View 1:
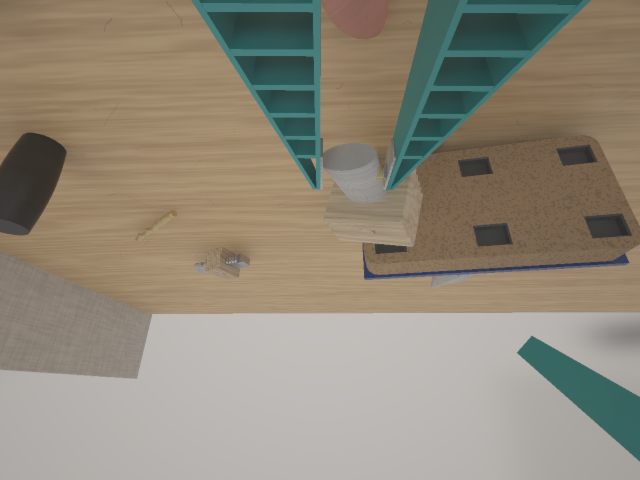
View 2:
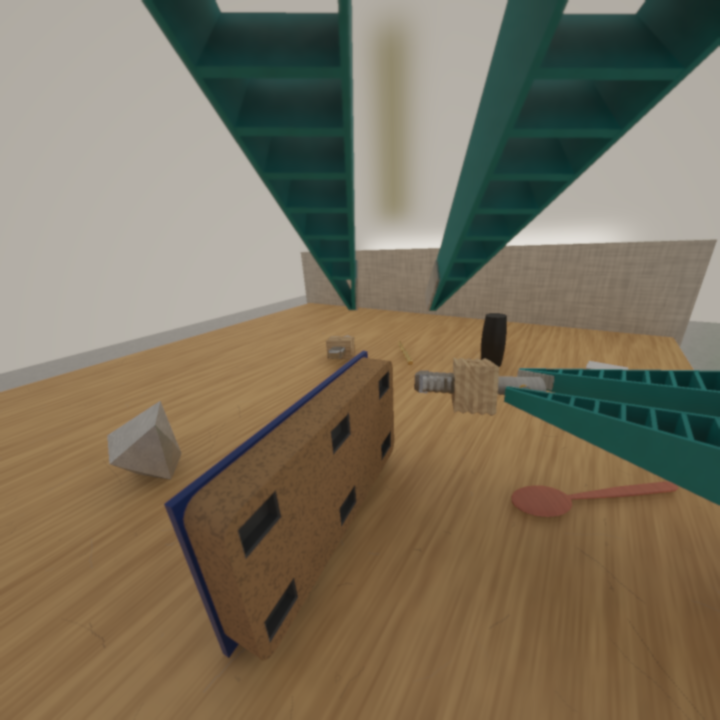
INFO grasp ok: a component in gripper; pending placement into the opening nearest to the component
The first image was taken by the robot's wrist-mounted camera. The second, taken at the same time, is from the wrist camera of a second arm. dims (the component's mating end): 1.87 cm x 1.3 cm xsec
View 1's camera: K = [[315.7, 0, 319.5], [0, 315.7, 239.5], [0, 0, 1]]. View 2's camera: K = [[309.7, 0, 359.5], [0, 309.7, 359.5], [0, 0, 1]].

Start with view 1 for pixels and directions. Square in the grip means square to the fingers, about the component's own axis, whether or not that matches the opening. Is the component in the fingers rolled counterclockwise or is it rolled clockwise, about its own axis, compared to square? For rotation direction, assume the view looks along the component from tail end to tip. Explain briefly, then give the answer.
Across its tip, its midline runs from (379, 235) to (401, 237)
Square in the fingers, that would run from (379, 238) to (401, 234)
So it's rolled about 16° clockwise
Answer: Clockwise
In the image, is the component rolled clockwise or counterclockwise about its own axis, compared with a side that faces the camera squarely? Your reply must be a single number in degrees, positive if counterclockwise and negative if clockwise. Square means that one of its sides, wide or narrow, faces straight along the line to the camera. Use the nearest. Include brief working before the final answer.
Across its tip, its midline runs from (379, 235) to (401, 237)
Square to the camera, that would run from (380, 242) to (400, 231)
So it's rolled about 36° clockwise
Answer: -36
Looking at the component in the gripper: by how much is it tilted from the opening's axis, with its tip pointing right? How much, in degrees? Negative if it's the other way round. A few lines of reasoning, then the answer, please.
Tip at (390, 236)
50 mm back along its center line: (367, 195)
If it were straight, that would be at (389, 191)
The difference has a component of 22.5 px left
At about 2.08 px/mm, that's 22.5 / 2.08 = 10.8 mm
Its tail end leans asin(10.8 / 50) = 12° that way, so its tip points right
Answer: 12
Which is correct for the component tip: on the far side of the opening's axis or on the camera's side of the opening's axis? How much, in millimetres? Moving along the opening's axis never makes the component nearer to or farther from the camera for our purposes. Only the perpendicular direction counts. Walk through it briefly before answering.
View 1: tip at (390, 236), opening at (390, 242)
View 2: tip at (415, 380), opening at (384, 384)
Let g be the gap along the axis, d the offset away from view 1's camera, and s the offset to the right in view 1
s ≈ 0.2 mm
In view 1 it looks 3.7 mm out along the axis: 0.42 g + 0.91 d = 3.7
In view 2 it looks 21.3 mm out along the axis: 0.94 g + 0.14 d - 0.32 s = 21.3
Solving: g = 23.8 mm, d = -6.9 mm
Answer: Camera's side, 6.9 mm
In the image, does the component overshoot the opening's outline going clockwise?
Yes.
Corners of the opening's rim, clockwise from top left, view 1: (375, 235), (403, 232), (405, 250), (376, 252)
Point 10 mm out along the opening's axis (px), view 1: (390, 236)
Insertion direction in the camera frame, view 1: [0.20, 0.43, 0.88]
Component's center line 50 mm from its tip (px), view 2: (489, 385)
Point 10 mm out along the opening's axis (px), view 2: (396, 386)
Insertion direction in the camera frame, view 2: [-0.89, -0.12, 0.43]
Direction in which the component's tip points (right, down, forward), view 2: [-0.97, -0.04, 0.24]
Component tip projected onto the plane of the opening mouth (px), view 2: (384, 376)
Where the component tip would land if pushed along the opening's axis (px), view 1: (390, 251)
